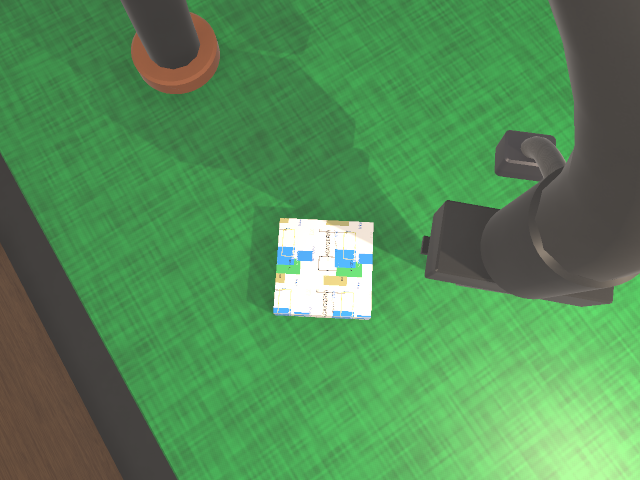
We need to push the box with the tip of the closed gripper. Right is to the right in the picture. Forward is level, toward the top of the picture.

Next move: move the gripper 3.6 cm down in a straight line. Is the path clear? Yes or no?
No
